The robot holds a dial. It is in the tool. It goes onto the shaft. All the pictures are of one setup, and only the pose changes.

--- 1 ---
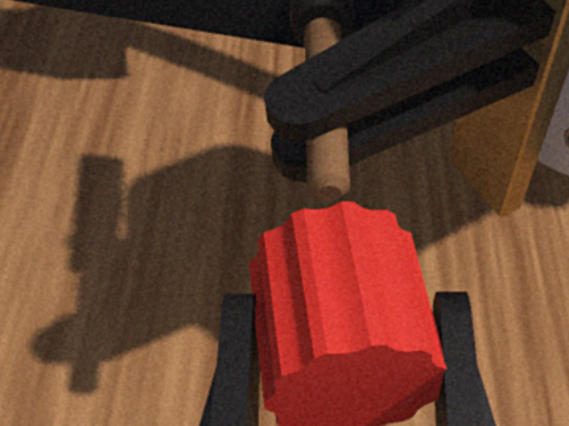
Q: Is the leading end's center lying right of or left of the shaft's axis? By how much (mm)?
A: Right, 0.1 mm

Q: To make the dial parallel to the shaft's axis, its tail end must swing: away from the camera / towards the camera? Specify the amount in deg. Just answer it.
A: Away, 7 deg

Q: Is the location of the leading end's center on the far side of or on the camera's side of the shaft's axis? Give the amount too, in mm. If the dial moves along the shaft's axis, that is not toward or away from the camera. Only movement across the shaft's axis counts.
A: Camera's side, 2.0 mm
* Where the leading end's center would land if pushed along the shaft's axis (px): (329,185)
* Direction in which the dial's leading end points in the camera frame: [-0.15, -0.81, 0.56]

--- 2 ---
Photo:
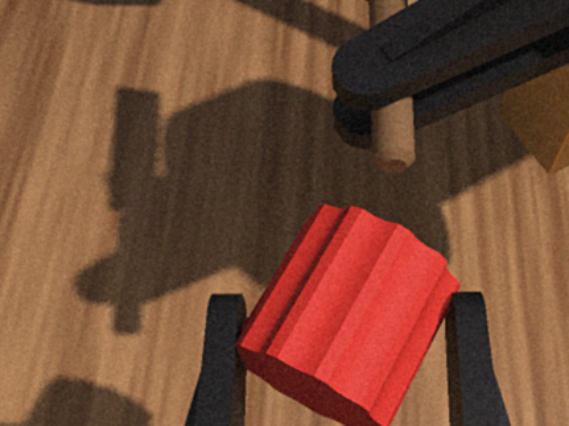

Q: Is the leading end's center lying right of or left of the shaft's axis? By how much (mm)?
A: Left, 1.9 mm

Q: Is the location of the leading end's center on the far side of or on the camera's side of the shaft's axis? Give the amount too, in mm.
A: Camera's side, 3.8 mm
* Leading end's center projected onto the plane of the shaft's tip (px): (379,152)
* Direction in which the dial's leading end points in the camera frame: [0.47, -0.83, 0.29]

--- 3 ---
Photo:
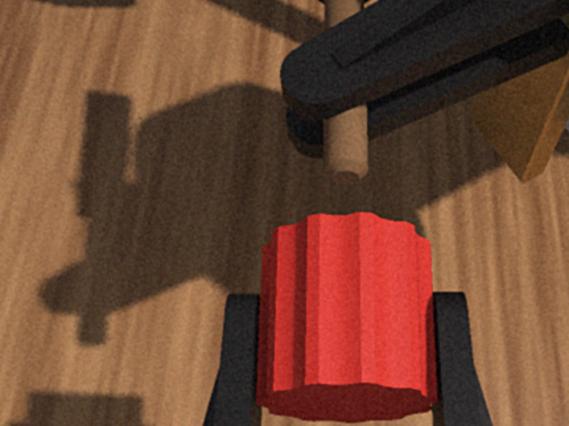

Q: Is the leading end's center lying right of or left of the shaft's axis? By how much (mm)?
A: 0.0 mm

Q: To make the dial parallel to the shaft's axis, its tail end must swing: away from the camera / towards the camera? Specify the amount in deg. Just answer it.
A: 0 deg

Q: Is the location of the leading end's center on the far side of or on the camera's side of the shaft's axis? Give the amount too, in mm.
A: Far side, 0.1 mm
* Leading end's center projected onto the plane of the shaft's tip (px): (345,178)
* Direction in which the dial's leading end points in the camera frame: [0.00, -0.94, 0.35]

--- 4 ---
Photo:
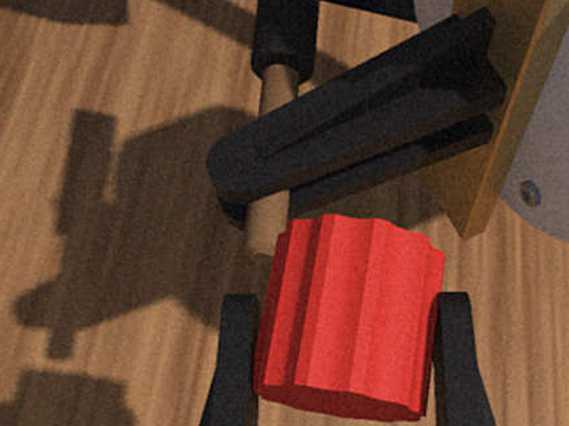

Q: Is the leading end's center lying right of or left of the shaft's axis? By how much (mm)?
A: Right, 13.7 mm

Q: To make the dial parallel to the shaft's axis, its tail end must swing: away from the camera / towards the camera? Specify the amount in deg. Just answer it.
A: Towards, 3 deg

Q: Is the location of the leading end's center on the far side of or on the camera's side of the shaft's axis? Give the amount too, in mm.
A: Camera's side, 14.0 mm
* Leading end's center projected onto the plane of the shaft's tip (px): (362,227)
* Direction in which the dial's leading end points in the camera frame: [0.16, -0.95, 0.28]

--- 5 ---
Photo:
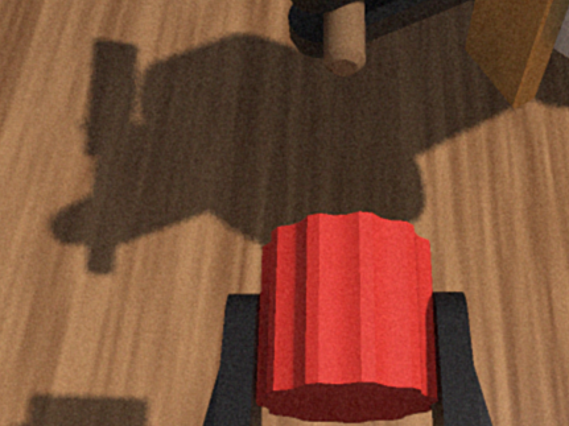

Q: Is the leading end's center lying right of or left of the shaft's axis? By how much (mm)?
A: 0.0 mm

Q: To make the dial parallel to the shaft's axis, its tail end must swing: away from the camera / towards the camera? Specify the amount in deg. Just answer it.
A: 0 deg

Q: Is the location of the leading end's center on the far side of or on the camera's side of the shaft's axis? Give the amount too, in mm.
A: 0.0 mm
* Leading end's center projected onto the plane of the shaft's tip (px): (344,68)
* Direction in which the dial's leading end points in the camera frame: [0.00, -0.93, 0.36]

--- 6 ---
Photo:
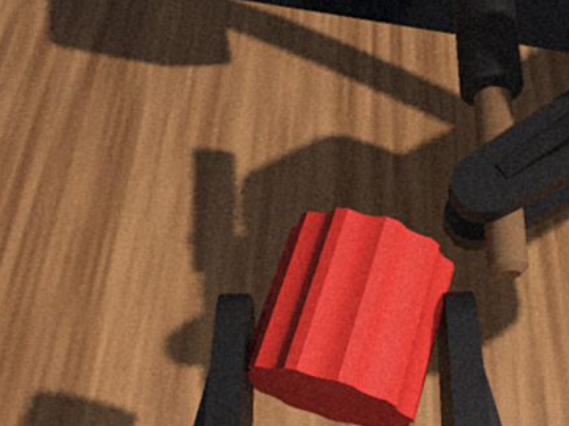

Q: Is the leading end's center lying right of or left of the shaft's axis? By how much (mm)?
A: Left, 19.1 mm

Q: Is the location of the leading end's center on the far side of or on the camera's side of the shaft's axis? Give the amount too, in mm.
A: Camera's side, 18.6 mm
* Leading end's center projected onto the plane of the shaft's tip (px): (370,230)
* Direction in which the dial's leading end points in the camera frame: [0.28, -0.90, 0.34]

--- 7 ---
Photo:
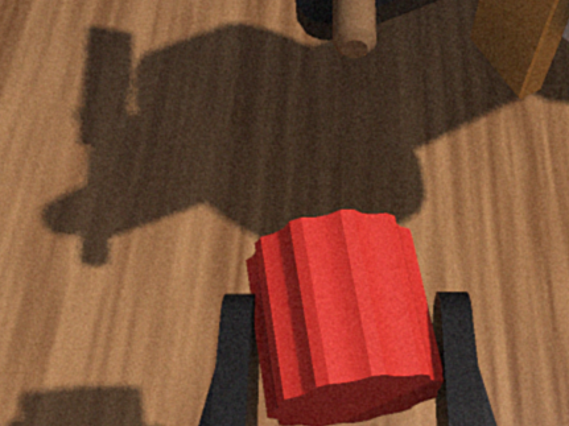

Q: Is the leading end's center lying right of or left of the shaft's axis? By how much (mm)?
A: Left, 3.7 mm

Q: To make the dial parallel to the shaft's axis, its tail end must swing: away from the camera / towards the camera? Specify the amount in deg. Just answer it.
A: Away, 1 deg

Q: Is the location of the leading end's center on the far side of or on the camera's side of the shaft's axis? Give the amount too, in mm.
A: Far side, 3.9 mm
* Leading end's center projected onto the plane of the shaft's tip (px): (329,67)
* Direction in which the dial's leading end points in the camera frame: [-0.16, -0.91, 0.37]

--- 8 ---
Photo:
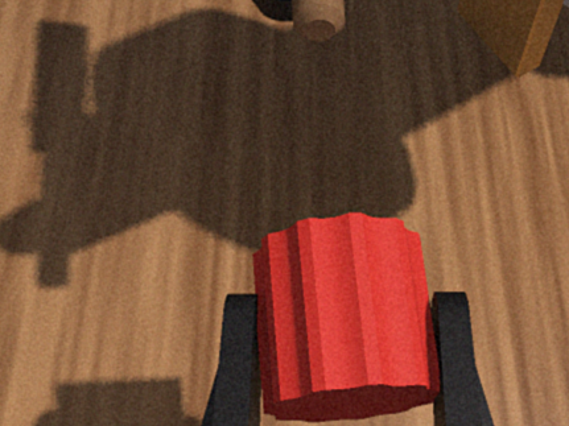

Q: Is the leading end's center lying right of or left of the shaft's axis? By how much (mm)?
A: Right, 0.6 mm

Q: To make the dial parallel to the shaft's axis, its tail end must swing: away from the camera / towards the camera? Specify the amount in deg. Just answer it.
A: Towards, 1 deg

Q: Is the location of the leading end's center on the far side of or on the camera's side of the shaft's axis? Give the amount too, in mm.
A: Far side, 18.8 mm
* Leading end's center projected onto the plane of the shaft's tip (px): (329,121)
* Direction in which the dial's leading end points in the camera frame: [-0.10, -0.94, 0.32]
